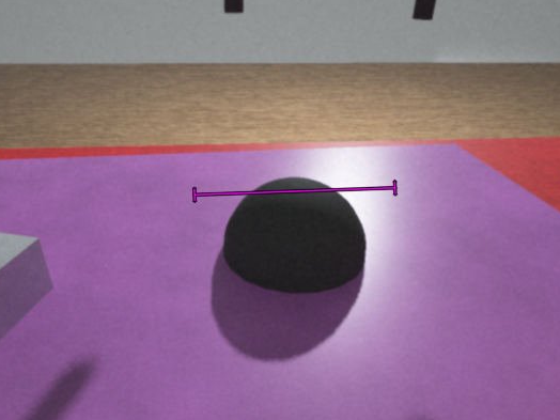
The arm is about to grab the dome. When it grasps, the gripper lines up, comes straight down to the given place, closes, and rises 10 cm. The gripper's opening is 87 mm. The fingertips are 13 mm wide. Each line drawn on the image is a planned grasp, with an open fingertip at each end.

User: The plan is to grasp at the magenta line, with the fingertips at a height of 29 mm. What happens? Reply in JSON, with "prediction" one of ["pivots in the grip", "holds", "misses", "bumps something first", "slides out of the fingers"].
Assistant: {"prediction": "slides out of the fingers"}
